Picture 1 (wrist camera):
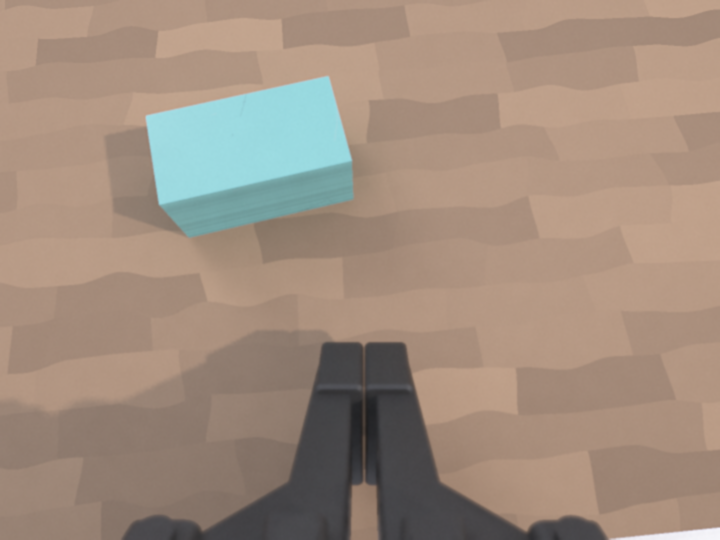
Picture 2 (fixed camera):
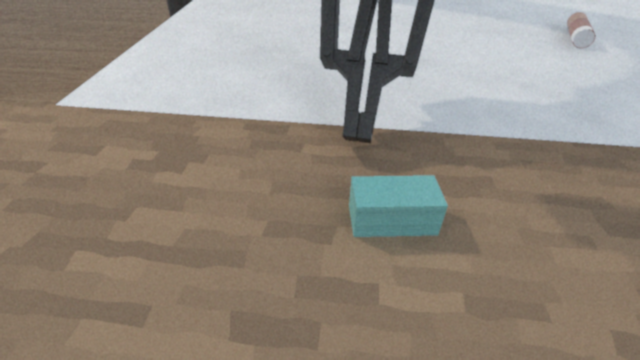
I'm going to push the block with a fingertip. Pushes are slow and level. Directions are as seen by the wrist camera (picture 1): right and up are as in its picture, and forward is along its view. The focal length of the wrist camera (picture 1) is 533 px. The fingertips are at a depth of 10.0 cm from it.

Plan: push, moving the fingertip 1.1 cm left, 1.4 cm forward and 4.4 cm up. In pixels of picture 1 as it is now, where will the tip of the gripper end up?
(311, 165)

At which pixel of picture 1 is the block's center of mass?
(255, 160)

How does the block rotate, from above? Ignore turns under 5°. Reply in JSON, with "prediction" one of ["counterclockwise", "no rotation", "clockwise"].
{"prediction": "counterclockwise"}
